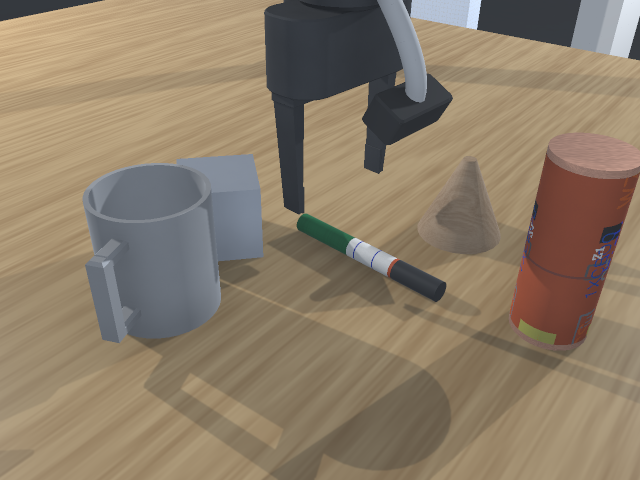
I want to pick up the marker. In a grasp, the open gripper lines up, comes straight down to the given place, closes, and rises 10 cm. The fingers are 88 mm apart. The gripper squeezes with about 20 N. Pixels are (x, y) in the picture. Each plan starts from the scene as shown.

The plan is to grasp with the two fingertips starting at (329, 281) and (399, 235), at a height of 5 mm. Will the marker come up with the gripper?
Yes

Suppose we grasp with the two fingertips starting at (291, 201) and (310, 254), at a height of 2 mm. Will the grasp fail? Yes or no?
Yes

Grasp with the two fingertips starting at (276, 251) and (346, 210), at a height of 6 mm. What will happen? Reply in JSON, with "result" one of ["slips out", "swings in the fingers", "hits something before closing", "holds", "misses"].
{"result": "hits something before closing"}

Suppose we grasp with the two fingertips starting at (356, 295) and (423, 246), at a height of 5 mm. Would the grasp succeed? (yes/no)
yes

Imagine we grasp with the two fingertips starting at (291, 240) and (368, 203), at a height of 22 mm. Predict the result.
The fingers miss it, and close on air.

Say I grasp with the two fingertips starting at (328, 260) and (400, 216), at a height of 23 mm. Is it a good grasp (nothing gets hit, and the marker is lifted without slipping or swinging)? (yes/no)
no

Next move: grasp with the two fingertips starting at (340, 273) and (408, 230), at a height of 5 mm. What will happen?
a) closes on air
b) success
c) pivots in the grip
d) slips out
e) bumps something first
b

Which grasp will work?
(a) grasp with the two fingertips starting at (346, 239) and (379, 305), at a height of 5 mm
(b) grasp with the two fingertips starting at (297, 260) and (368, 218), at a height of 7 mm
(b)
